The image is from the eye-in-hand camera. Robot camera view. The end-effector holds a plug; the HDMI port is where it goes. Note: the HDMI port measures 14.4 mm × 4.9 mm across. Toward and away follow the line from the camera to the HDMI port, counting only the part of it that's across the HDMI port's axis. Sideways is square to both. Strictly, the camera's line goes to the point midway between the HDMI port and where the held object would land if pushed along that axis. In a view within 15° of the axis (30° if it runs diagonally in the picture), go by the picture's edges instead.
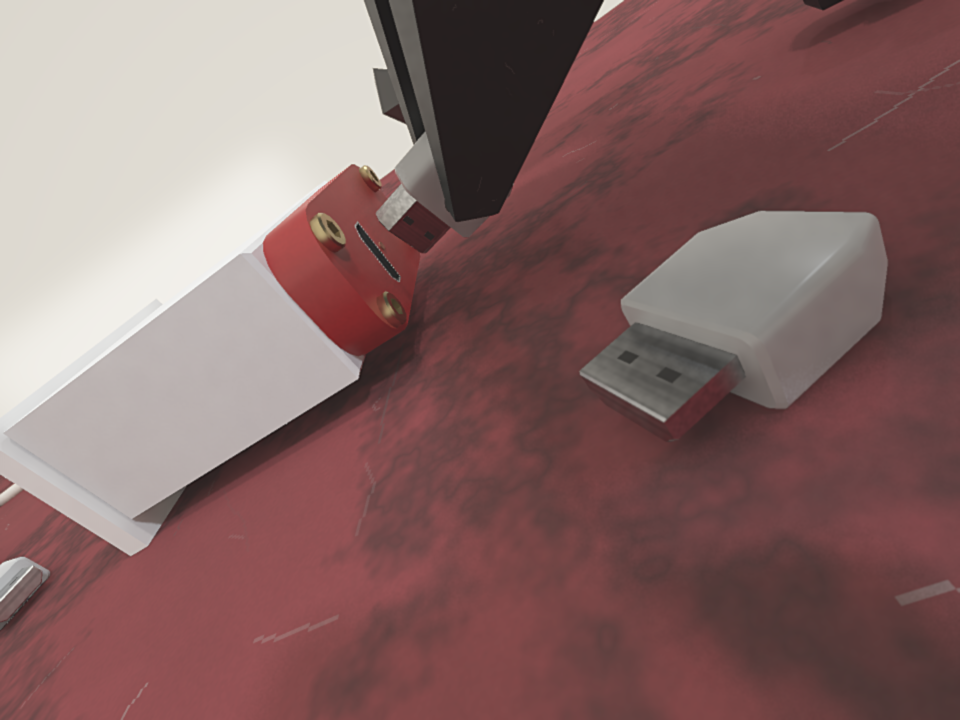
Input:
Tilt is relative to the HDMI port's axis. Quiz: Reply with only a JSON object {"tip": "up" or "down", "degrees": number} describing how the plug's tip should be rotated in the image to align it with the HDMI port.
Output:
{"tip": "up", "degrees": 12}
